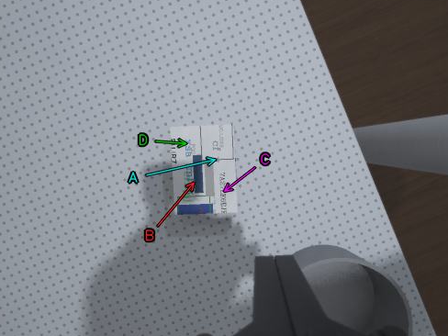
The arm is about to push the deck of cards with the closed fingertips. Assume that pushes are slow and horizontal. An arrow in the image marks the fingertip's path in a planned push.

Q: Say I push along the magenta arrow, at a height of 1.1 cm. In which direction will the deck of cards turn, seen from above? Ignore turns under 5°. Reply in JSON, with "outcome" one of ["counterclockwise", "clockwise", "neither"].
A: {"outcome": "clockwise"}
